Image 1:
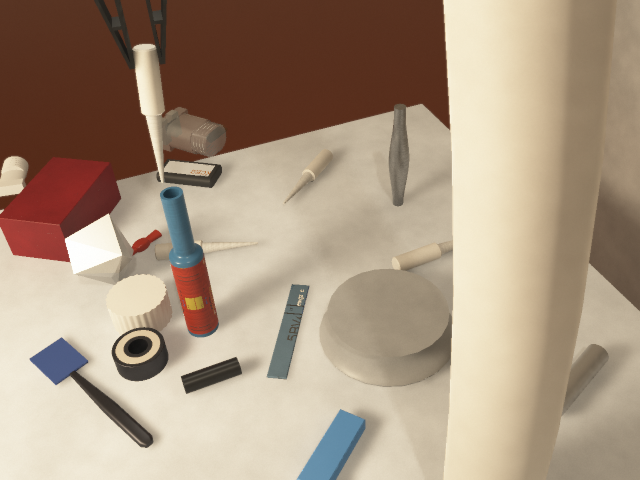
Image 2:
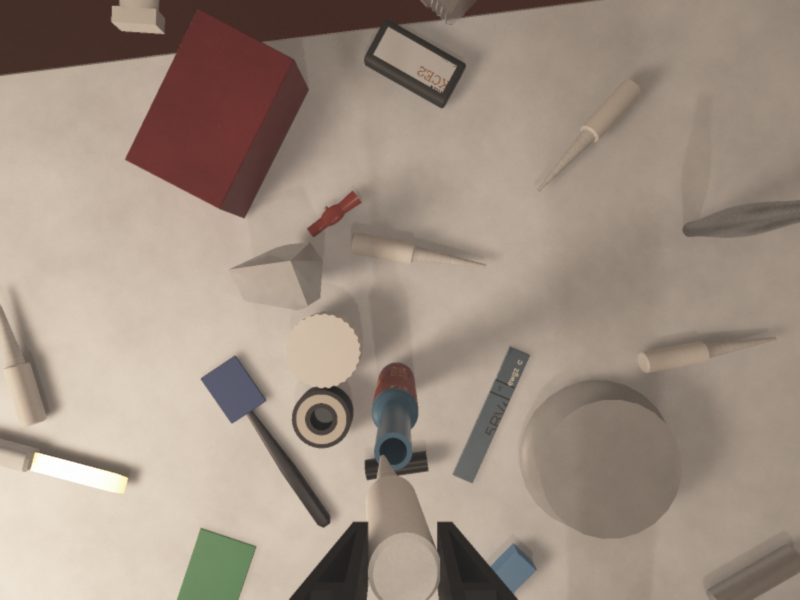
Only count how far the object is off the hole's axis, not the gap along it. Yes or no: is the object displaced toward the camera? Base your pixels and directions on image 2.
Yes
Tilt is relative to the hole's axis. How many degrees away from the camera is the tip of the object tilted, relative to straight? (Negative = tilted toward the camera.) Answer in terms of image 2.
8°
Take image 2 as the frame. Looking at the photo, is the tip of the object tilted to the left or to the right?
To the left.
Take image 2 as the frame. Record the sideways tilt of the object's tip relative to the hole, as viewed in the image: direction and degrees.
Left, 4°
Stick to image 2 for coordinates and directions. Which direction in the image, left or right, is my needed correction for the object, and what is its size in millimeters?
Right, 4 mm
